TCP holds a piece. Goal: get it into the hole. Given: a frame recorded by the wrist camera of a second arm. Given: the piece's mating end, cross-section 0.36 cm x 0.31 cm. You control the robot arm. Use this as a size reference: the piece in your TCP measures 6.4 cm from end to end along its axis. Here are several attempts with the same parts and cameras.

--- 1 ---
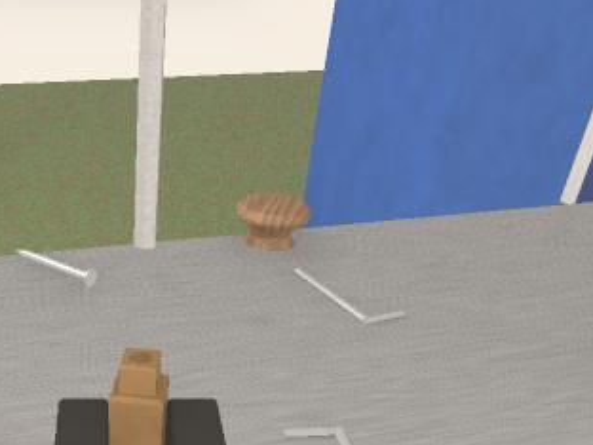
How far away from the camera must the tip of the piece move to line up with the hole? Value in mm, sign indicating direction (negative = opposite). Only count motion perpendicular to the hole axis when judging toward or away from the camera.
0
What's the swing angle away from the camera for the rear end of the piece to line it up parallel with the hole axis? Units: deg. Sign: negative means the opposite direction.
0

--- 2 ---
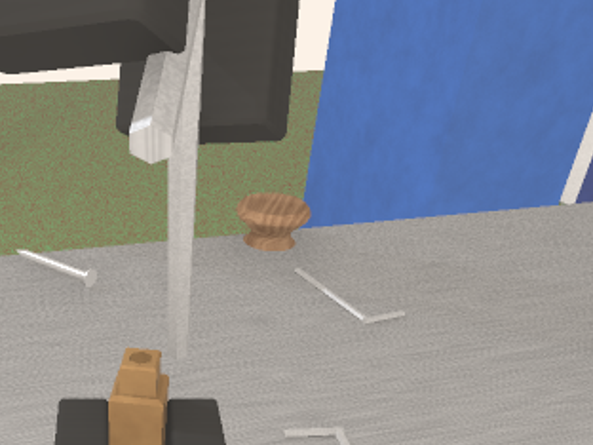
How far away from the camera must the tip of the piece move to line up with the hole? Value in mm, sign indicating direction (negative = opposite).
+1
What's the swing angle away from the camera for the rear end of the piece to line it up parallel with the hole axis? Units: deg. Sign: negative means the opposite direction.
+27

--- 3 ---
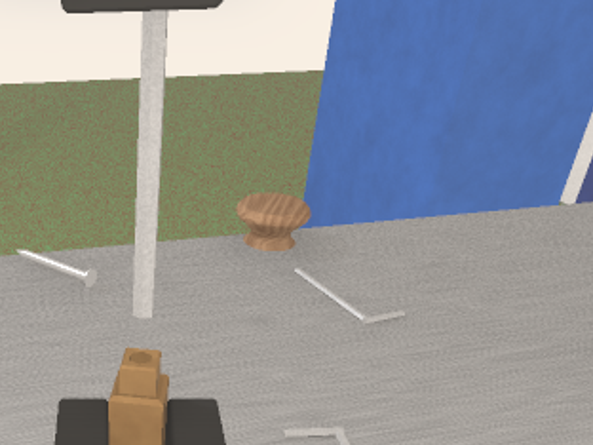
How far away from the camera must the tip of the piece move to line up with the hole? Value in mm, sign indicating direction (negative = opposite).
+1
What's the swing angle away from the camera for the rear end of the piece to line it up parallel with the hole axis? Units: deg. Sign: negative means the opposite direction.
-2

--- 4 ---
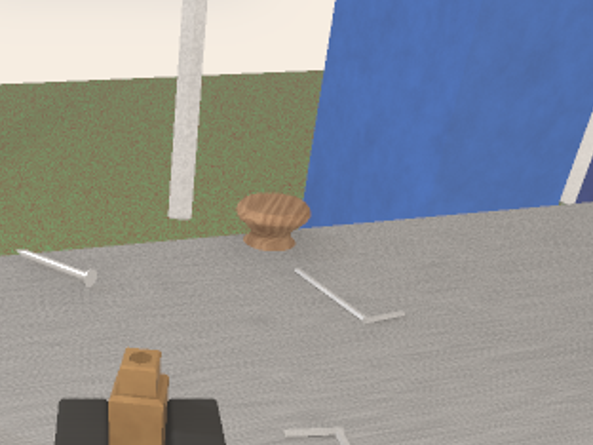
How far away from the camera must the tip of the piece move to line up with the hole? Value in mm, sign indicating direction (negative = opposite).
+8
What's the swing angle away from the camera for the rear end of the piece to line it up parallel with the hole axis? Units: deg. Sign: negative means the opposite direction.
-14

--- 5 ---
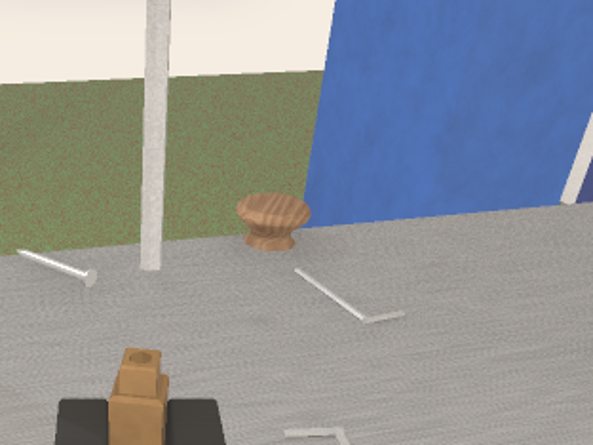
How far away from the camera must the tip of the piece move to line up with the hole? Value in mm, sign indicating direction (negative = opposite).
-1
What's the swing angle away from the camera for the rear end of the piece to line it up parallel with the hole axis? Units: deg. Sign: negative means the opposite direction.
-7
